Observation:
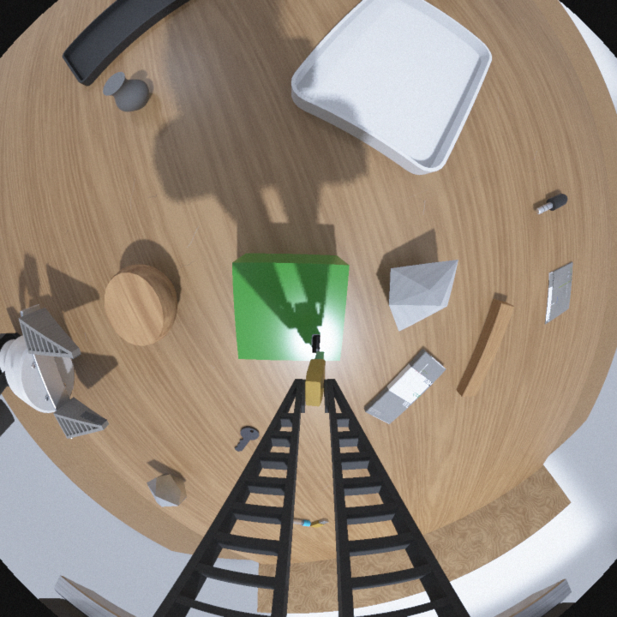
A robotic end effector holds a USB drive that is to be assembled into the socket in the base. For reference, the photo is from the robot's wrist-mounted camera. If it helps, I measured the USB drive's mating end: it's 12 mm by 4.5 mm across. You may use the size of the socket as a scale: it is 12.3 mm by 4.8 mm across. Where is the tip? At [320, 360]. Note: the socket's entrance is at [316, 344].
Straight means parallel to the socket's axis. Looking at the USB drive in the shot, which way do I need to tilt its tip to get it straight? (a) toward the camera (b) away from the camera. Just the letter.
a

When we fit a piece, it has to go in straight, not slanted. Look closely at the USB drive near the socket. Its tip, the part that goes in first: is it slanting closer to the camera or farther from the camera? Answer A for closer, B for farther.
B

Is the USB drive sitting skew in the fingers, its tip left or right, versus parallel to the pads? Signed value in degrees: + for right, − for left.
7

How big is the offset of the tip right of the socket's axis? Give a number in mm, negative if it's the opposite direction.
0.7

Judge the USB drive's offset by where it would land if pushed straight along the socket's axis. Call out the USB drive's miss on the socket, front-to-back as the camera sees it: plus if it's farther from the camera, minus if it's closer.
+4.5 mm

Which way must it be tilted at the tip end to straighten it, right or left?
left

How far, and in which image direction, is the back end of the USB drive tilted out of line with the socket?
11° to the left

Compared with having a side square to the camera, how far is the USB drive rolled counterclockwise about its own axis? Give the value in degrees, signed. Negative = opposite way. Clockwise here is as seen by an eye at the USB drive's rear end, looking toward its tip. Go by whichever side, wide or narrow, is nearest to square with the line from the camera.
10

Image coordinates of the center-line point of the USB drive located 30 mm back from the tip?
[313, 392]

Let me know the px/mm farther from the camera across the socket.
1.5

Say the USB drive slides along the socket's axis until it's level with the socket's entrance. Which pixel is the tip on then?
[318, 350]

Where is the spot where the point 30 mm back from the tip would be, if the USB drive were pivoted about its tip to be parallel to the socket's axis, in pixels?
[326, 395]

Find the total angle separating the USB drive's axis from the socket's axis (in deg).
12°
